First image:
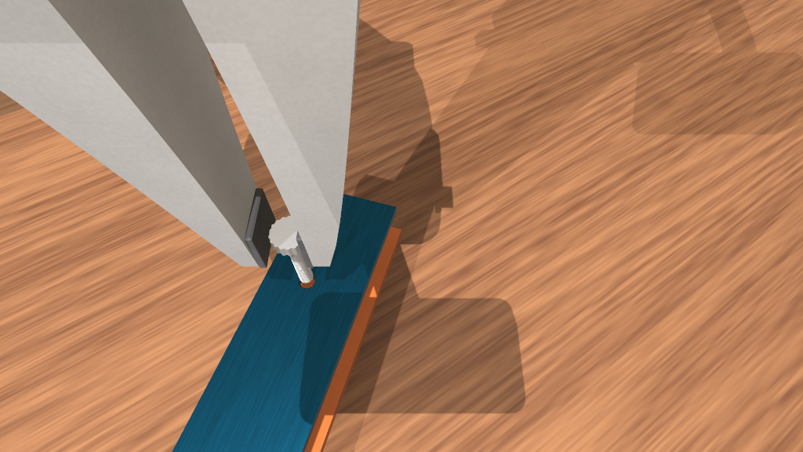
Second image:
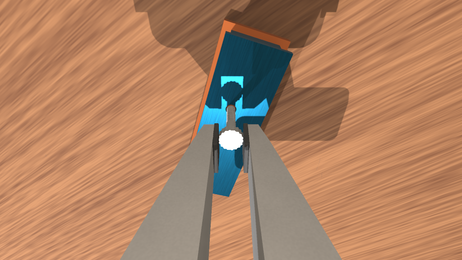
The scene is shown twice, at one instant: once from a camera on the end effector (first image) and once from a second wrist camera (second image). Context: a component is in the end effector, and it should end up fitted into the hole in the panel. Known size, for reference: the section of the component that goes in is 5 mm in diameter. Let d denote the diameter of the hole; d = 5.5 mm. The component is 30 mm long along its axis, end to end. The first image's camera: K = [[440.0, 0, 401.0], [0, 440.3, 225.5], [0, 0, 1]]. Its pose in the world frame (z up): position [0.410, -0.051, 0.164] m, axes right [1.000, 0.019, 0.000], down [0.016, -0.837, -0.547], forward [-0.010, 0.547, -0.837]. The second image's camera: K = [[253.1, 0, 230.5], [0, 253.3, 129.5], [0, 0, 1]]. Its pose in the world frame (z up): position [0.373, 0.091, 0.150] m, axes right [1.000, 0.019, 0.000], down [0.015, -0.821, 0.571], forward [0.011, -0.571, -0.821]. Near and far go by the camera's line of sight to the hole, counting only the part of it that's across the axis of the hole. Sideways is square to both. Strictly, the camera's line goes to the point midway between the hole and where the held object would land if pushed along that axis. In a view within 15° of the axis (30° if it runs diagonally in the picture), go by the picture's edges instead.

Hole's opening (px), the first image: (306, 280)
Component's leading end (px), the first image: (306, 277)
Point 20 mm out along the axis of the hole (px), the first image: (295, 252)
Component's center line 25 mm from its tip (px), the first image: (291, 240)
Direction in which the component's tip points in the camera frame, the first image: [0.00, 0.55, 0.84]
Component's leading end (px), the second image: (230, 109)
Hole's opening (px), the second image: (230, 109)
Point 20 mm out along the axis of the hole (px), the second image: (230, 128)
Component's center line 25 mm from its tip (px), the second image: (230, 134)
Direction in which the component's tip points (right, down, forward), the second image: [0.00, -0.57, 0.82]
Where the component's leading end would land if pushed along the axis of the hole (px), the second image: (230, 108)
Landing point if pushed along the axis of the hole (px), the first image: (307, 278)

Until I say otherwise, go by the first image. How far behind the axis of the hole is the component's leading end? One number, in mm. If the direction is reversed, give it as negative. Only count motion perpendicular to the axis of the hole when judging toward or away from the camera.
0.7

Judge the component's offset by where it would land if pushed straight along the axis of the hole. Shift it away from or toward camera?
Toward

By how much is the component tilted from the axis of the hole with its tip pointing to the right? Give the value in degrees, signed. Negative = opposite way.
0
